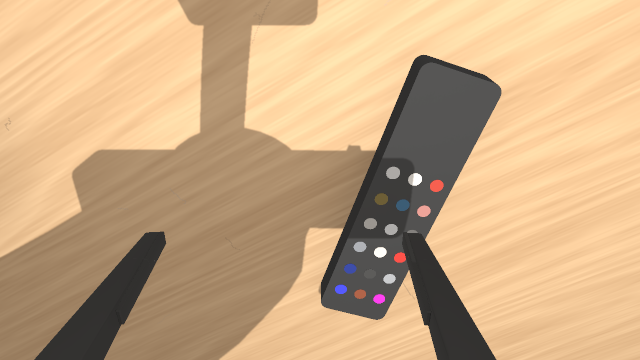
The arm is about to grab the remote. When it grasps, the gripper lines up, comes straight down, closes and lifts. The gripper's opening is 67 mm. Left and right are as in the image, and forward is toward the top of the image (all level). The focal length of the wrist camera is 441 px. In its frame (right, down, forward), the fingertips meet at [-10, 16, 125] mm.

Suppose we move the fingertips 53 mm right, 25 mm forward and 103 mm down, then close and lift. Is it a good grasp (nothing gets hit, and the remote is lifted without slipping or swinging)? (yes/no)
no

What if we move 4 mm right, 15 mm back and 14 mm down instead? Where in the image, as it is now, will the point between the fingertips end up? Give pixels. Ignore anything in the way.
[300, 248]

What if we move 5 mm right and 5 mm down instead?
[303, 227]

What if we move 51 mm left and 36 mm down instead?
[146, 178]
